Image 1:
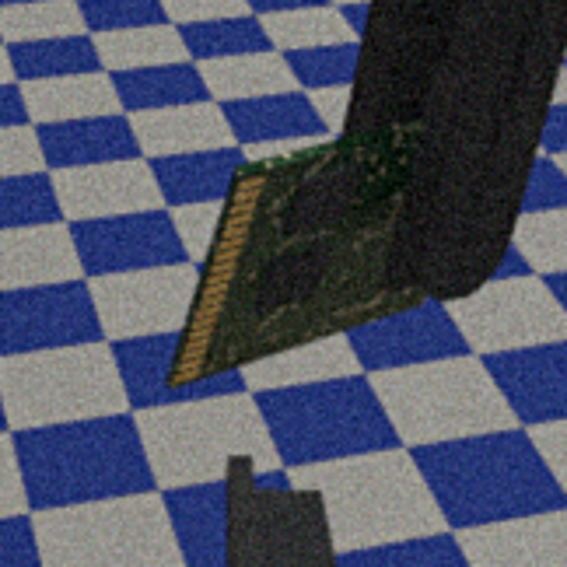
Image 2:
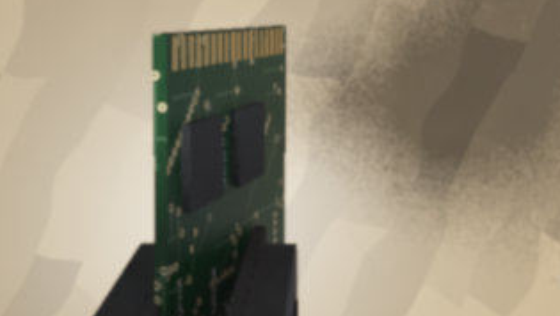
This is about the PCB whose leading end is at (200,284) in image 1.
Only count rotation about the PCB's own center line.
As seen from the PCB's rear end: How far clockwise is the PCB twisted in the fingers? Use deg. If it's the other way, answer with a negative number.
-15
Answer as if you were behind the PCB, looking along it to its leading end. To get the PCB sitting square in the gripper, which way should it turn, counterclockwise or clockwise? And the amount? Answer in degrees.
Clockwise, 15°
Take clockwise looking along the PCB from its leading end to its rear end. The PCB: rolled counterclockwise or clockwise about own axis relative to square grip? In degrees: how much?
Clockwise, 15°
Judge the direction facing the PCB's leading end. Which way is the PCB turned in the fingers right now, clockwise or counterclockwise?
Clockwise
